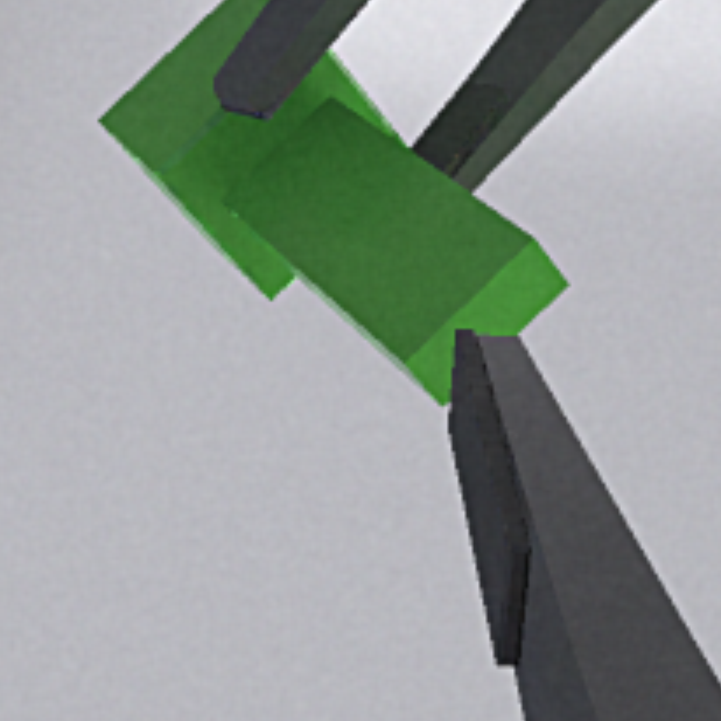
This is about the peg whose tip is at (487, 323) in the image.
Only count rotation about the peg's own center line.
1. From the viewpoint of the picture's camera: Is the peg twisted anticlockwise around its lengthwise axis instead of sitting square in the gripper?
yes

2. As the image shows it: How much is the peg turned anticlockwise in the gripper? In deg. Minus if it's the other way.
5

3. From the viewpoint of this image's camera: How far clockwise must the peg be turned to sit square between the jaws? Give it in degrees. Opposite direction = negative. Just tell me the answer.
5

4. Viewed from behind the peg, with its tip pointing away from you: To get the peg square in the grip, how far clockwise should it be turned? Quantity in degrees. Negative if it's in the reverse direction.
-5
